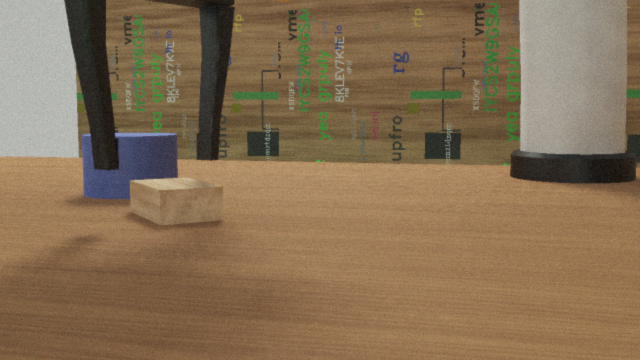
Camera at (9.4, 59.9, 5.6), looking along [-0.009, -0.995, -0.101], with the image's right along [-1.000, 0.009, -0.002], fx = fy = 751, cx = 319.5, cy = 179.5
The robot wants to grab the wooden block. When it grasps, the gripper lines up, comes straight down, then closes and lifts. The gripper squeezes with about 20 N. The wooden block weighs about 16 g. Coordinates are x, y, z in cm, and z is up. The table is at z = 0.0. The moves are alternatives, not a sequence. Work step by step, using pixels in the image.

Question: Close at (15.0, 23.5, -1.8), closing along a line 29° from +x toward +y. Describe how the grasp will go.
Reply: Open fingertips: (137, 261) and (257, 248)
Their height above the table: -1.8 cm
Way in: a finger hits the table at (138, 227).
Answer: A finger hits the table on the way in.

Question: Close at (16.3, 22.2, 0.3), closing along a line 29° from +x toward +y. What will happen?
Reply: Open fingertips: (114, 213) and (233, 204)
Their height above the table: 0.3 cm
Way in: clear.
The fingers overlap it by 1.3 cm from their tips.
Width at the pads: 3.0 cm
Once gripped, the pads press on it head-on.
Weight: about 16 g
Center of mass: (174, 199), 0.2 cm horizontally from the middle of where it's gripped
The pads can hold that.
Answer: It's held firmly, and lifts cleanly.

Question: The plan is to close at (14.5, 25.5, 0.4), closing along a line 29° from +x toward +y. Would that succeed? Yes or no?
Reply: Open fingertips: (135, 221) and (263, 211)
Their height above the table: 0.4 cm
Way in: clear.
Between the pads: nothing. They close 0.5 cm to the side of it.
Answer: No

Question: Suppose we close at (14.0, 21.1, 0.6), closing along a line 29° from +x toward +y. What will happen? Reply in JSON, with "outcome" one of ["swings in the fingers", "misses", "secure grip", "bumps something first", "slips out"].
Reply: Open fingertips: (166, 203) and (277, 196)
Their height above the table: 0.6 cm
Way in: a finger hits the wooden block at (169, 185).
Answer: {"outcome": "bumps something first"}

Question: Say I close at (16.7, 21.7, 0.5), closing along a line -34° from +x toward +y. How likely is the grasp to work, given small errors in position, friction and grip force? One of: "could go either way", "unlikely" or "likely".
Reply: Open fingertips: (128, 199) and (217, 207)
Their height above the table: 0.5 cm
Way in: a finger hits the wooden block at (218, 185).
Answer: unlikely

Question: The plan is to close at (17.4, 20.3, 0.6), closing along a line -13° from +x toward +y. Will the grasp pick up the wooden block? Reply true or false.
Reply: Open fingertips: (109, 197) and (218, 200)
Their height above the table: 0.6 cm
Way in: clear.
The fingers overlap it by 1.0 cm from their tips.
They meet a corner or a slope.
That's too steep for friction to hold.
Answer: false
